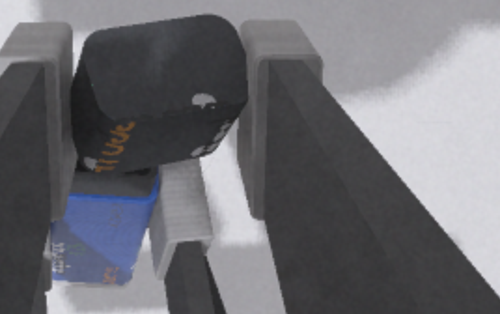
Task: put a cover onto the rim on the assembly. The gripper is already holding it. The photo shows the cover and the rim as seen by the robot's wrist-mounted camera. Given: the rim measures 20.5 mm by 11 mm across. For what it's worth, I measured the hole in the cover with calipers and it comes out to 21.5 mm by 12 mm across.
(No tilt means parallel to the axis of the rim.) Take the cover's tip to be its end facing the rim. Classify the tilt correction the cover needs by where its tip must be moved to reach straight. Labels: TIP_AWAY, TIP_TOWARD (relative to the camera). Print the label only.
TIP_AWAY

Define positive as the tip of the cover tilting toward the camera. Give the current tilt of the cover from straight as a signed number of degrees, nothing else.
4

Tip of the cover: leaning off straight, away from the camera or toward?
Toward

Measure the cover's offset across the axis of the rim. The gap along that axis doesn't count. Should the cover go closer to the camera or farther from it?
Farther

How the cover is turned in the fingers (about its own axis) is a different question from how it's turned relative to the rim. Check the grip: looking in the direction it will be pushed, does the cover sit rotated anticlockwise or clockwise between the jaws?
It sits rotated anticlockwise between the jaws.

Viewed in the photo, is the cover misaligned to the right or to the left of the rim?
Right

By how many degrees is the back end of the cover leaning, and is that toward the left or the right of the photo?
6°, toward the right.

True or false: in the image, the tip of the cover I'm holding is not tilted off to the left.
False

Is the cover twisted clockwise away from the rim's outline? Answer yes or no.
No

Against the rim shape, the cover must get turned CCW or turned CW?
CW
